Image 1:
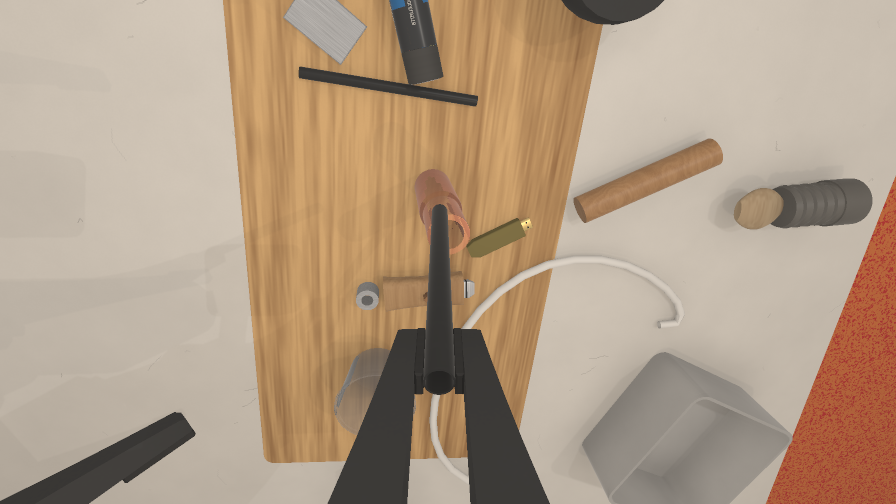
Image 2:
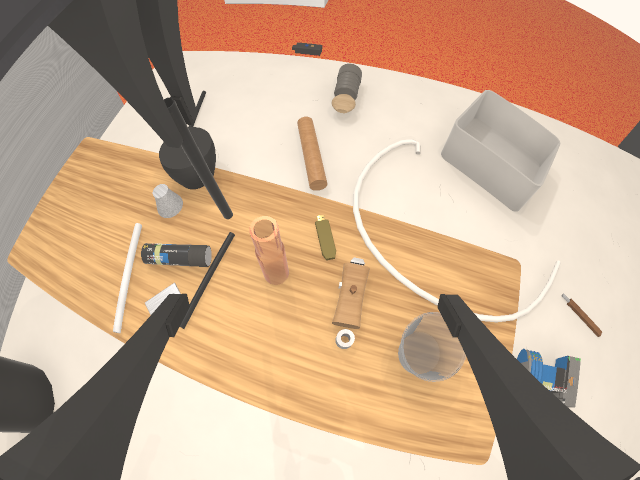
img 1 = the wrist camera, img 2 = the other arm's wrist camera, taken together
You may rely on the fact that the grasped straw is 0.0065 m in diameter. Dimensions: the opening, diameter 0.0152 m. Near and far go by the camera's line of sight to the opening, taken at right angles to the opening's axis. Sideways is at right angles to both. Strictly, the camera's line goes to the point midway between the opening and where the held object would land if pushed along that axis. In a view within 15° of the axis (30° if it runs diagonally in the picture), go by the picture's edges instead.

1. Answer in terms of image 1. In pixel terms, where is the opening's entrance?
[448, 234]

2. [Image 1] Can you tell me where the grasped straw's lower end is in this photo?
[439, 211]

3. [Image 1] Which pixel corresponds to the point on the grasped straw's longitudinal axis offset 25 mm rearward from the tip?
[439, 233]

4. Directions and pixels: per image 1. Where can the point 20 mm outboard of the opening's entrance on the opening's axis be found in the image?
[454, 251]

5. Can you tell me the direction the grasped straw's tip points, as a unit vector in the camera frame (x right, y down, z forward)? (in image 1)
[-0.02, -0.41, 0.91]

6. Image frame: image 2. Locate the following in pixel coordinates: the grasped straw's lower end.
[228, 214]

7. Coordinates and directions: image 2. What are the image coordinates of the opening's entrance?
[263, 228]

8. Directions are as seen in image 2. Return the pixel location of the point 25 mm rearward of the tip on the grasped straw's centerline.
[217, 197]

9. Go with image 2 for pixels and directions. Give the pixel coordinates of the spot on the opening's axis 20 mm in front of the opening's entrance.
[259, 214]

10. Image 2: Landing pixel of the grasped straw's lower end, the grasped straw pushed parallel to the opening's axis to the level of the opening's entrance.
[235, 231]

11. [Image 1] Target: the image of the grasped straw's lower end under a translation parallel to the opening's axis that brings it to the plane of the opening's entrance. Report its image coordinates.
[434, 196]

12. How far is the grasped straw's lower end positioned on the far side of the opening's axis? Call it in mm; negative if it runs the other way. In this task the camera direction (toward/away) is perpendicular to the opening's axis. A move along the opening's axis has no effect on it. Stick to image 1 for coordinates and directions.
-21
